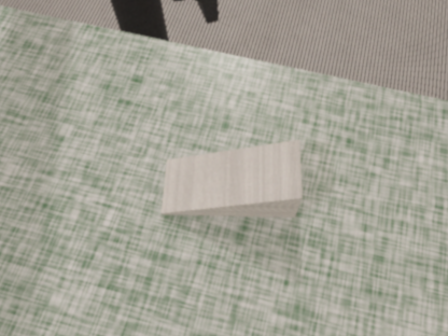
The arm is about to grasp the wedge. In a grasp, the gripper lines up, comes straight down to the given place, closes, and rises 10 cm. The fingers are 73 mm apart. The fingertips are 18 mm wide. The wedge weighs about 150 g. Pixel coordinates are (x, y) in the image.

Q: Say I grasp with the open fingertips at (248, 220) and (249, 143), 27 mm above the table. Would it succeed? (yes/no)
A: yes
